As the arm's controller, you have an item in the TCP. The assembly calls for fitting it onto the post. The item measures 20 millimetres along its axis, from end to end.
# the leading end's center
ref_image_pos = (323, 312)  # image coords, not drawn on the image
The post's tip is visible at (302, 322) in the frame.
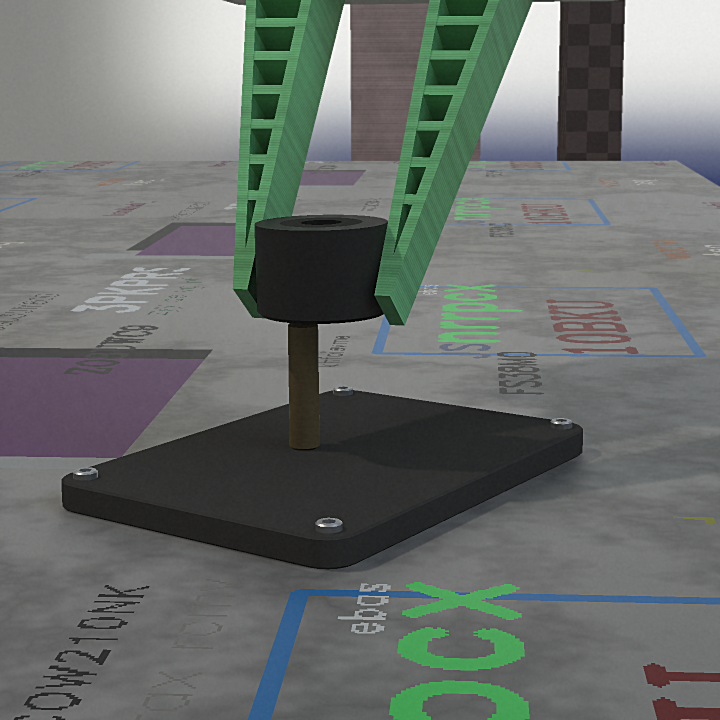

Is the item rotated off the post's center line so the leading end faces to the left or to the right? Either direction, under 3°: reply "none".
none
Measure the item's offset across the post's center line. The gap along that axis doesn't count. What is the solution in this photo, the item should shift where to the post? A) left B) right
A
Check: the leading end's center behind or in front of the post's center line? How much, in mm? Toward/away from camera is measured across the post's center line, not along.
in front, 1.4 mm
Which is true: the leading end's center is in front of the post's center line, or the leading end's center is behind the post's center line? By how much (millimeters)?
in front, 1.4 mm
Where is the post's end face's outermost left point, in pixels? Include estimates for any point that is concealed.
(290, 323)
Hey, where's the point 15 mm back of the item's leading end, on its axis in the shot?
(321, 244)
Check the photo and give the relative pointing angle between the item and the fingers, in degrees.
37°
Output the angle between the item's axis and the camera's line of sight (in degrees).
80°
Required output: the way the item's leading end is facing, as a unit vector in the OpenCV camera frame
[0.02, 0.98, 0.20]
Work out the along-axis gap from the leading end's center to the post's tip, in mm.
2.5 mm
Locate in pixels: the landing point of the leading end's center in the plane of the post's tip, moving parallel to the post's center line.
(323, 323)
